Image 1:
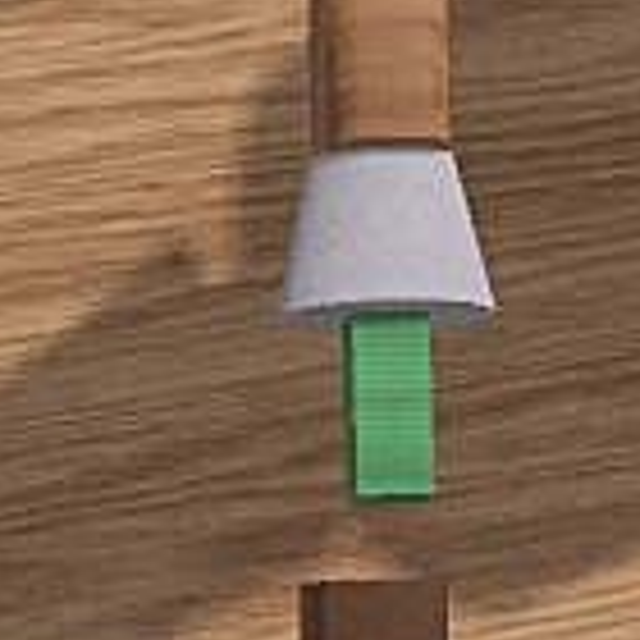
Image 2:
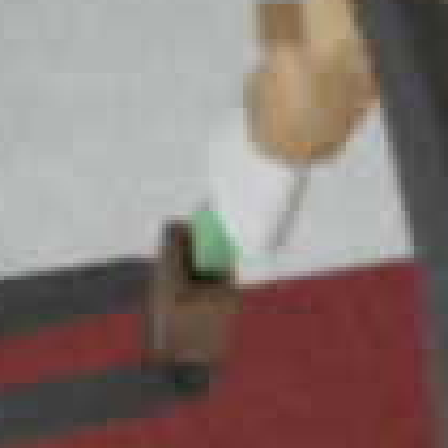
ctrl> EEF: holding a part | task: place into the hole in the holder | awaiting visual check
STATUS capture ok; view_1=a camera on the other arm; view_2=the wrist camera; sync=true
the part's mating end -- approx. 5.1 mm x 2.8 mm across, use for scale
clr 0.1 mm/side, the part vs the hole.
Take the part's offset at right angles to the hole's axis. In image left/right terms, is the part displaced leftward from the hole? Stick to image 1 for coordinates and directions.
No

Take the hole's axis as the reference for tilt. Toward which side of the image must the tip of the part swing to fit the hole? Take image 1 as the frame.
Left

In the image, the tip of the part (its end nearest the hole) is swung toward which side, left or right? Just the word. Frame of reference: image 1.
right

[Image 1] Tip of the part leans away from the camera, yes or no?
No

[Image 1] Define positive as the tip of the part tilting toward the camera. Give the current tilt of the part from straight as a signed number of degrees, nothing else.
9

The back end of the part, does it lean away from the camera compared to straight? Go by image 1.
Yes
